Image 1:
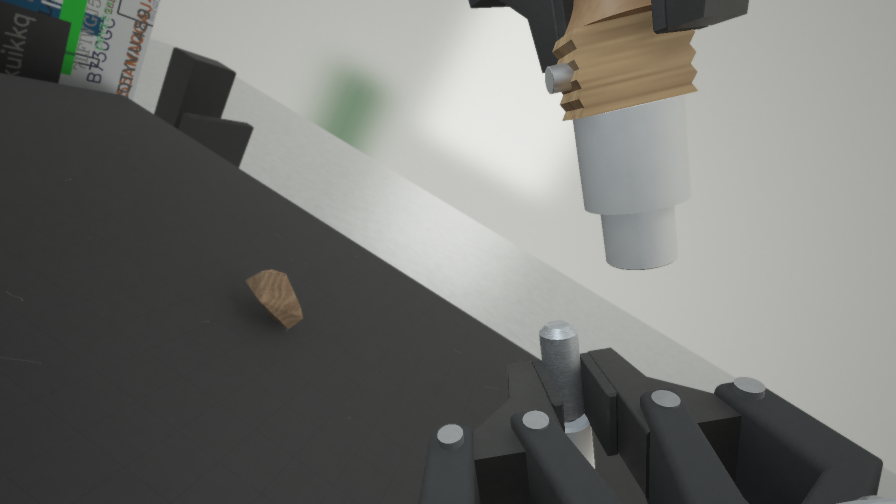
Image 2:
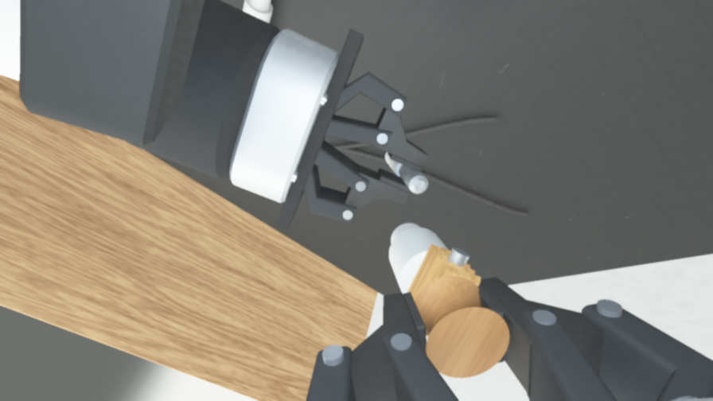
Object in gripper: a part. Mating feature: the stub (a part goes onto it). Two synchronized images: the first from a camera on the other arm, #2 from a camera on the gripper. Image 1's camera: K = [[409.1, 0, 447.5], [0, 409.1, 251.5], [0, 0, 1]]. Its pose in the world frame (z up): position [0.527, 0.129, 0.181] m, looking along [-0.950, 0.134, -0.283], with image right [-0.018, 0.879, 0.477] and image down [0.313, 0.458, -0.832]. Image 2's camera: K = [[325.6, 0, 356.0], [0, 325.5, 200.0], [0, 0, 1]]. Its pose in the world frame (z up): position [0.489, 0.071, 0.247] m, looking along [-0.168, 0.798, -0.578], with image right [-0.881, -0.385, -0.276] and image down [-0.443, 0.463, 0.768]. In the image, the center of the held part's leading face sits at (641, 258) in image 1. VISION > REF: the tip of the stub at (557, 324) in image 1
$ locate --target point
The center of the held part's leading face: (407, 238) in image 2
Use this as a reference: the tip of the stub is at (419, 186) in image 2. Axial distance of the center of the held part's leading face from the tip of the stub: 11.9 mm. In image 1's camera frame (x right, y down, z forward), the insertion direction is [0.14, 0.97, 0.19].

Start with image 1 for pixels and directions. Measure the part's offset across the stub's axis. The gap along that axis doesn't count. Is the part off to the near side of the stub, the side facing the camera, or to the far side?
far
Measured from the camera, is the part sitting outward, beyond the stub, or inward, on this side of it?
Outward
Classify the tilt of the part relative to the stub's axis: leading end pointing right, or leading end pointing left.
right
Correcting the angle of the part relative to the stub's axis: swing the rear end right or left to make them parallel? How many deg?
3 degrees right
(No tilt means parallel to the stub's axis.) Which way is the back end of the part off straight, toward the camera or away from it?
Toward the camera, by 5°.
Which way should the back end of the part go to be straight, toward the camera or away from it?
Away from the camera, by 5°.
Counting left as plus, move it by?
18.5 mm
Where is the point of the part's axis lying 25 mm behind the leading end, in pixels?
(629, 144)
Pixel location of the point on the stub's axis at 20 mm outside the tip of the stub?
(548, 237)
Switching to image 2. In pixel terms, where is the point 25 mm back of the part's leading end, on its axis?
(424, 268)
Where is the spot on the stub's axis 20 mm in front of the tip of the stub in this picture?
(435, 204)
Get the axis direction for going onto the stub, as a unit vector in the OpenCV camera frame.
[-0.12, -0.38, 0.92]
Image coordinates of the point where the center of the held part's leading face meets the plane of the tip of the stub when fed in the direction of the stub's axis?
(401, 225)
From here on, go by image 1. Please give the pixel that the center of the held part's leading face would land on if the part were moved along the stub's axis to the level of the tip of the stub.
(643, 309)
